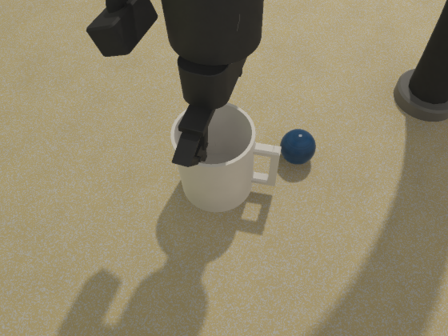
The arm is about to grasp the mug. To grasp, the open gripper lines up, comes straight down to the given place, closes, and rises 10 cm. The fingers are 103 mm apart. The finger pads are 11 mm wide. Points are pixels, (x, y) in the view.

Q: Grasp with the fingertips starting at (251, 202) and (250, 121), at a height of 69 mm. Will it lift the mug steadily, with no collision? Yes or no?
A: Yes
